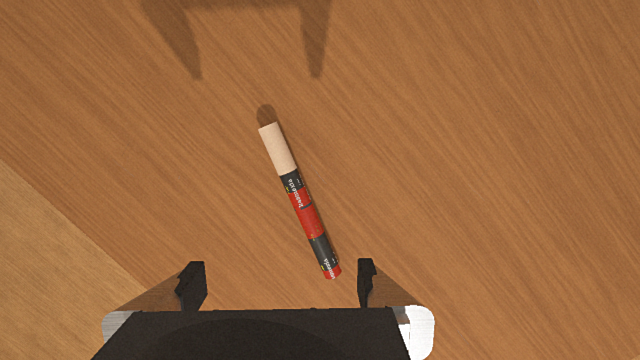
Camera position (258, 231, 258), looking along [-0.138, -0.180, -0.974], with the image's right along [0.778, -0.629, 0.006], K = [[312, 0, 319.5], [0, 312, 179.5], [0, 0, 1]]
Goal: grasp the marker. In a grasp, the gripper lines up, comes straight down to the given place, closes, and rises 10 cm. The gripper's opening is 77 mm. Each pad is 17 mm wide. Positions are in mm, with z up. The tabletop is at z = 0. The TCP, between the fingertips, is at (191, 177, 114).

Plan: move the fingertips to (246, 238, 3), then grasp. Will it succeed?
No.

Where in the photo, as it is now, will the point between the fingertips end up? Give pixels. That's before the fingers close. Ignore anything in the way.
(300, 110)

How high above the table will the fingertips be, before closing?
3 mm

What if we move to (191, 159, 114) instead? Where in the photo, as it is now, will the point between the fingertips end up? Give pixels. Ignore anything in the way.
(304, 300)

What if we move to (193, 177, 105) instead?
(287, 265)

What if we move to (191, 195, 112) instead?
(259, 250)

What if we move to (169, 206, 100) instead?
(219, 248)

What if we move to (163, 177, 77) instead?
(255, 271)

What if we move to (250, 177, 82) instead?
(365, 189)

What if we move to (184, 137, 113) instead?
(320, 334)

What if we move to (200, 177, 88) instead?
(298, 245)
